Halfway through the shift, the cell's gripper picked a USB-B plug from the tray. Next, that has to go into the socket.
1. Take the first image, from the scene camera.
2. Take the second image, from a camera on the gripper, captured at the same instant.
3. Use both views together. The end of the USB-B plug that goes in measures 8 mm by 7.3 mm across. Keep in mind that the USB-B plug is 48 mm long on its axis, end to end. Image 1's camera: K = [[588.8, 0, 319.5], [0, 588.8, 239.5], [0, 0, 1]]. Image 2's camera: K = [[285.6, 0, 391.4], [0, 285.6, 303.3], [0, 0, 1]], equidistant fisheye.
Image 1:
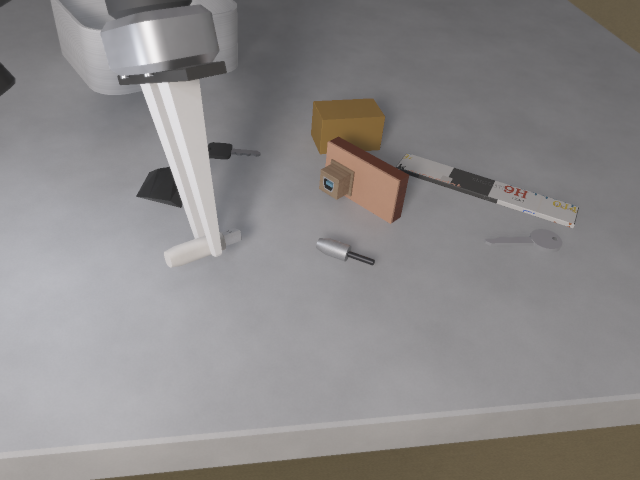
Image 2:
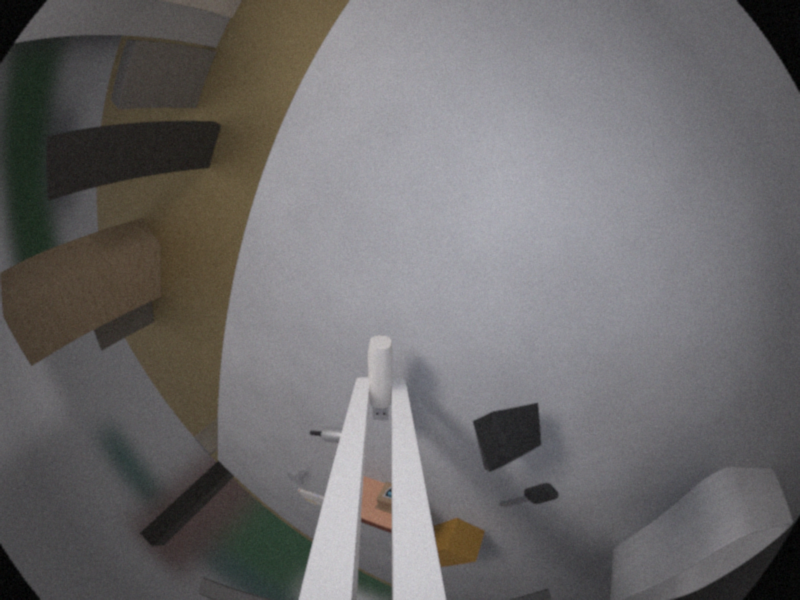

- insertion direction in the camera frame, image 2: [0.08, 0.92, 0.37]
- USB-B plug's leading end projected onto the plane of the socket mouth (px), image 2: [393, 493]
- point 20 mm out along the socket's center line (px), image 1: [308, 195]
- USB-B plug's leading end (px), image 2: [380, 415]
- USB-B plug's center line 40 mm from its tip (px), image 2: [380, 357]
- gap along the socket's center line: 82.6 mm
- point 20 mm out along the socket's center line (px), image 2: [389, 479]

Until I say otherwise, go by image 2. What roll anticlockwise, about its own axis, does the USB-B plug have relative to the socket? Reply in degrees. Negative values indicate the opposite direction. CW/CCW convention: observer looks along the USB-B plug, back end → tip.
24

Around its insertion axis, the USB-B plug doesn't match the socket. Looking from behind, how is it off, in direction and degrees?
Counter-clockwise by 24°
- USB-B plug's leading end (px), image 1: [238, 234]

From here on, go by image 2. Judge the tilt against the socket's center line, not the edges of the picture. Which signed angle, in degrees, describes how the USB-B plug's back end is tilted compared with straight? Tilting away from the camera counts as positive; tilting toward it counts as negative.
-7°

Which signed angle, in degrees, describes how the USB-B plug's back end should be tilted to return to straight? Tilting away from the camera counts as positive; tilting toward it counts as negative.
+7°
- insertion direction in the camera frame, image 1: [0.69, -0.43, 0.58]
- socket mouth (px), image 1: [328, 184]
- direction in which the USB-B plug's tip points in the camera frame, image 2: [-0.02, 0.88, 0.47]

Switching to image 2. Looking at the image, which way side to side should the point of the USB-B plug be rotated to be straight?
Right

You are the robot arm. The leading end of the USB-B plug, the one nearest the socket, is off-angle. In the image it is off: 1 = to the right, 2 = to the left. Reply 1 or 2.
2
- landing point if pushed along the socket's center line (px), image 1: [327, 185]
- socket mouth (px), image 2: [392, 493]
